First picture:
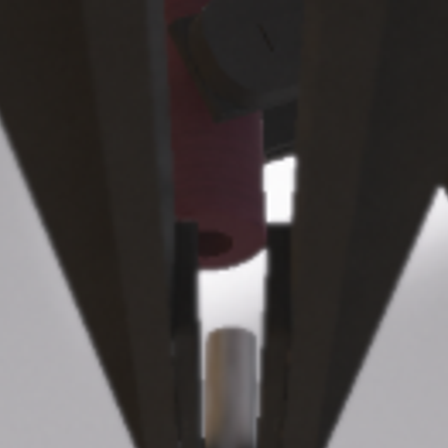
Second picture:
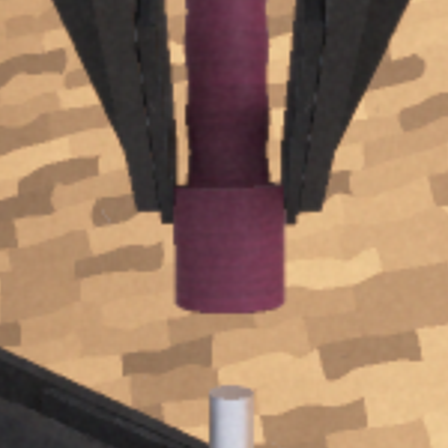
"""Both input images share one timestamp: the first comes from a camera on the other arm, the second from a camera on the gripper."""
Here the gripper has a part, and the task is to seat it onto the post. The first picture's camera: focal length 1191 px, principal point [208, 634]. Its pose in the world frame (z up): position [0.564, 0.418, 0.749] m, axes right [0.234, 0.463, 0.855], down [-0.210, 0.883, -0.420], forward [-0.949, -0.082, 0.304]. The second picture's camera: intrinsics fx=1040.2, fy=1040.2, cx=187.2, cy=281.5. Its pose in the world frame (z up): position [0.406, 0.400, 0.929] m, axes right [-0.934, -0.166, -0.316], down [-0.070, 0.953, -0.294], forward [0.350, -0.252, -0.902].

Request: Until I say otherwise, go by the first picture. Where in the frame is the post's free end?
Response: [231, 338]
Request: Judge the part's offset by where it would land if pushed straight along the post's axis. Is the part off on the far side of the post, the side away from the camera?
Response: No
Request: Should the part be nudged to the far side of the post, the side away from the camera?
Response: Yes
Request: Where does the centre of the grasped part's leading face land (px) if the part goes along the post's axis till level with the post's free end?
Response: [205, 329]
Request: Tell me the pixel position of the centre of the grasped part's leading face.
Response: [206, 244]
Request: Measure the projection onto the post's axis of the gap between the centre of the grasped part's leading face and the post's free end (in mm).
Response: 10
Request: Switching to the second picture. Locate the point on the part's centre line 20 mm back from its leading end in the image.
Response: [227, 143]
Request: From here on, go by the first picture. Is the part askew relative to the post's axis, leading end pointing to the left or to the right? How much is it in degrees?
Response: 3° right
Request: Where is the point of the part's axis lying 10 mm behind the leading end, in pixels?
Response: [203, 162]
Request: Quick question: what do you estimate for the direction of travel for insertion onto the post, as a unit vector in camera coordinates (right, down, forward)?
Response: [-0.01, 0.98, -0.22]
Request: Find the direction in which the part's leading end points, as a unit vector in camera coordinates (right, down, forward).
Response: [0.03, 0.98, -0.17]
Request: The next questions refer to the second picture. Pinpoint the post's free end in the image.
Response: [231, 392]
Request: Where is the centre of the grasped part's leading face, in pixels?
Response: [230, 304]
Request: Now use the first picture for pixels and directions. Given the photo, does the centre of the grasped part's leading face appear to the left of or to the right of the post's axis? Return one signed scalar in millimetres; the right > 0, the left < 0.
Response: -3
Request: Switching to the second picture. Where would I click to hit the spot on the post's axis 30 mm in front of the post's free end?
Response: [231, 150]
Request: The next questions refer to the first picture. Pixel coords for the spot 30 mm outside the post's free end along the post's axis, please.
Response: [233, 102]
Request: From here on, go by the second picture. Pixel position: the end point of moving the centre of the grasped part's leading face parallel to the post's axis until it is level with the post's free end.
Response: [230, 383]
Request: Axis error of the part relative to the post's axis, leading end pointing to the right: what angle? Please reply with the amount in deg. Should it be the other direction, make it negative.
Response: 1
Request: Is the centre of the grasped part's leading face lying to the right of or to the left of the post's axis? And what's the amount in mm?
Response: 0 mm
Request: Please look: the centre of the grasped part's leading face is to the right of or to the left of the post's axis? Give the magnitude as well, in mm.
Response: 0 mm
